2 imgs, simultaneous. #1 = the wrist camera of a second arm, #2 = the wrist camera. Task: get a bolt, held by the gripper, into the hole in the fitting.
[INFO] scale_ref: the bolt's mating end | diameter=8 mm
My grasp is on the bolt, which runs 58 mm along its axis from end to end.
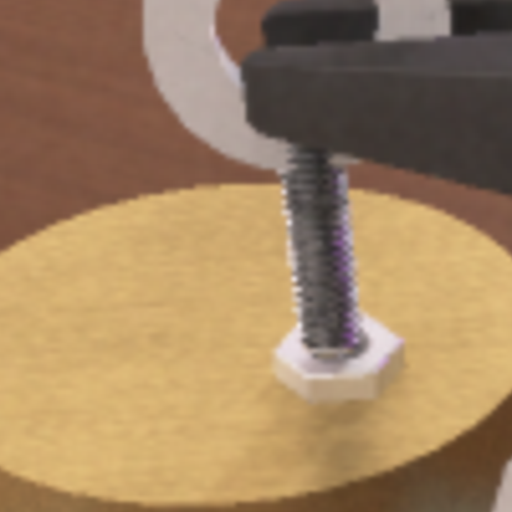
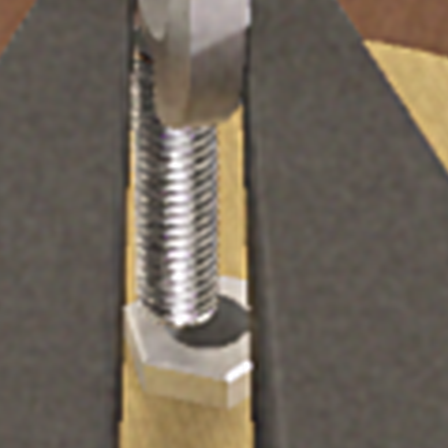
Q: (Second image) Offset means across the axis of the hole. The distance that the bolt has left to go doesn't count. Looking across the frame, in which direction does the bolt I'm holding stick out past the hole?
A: To the left.

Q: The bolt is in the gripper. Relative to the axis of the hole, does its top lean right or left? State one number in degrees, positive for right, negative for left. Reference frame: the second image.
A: -1

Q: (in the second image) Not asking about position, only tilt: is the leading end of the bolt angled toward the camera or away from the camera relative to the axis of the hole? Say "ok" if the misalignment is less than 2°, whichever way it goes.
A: ok
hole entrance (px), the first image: (338,344)
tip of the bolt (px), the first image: (331,340)
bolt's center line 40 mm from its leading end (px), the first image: (298,33)
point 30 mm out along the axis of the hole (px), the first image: (315,121)
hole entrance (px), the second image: (207,320)
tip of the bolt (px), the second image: (177,301)
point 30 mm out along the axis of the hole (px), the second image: (208,59)
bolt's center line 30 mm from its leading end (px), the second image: (173,36)
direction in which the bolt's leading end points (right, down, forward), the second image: [0.01, 0.86, 0.52]
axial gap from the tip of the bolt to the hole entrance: 2 mm
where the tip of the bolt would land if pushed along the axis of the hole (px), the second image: (177,319)
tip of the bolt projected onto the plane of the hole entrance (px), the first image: (332,355)

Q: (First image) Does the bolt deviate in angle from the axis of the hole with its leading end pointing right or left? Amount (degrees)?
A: 0°
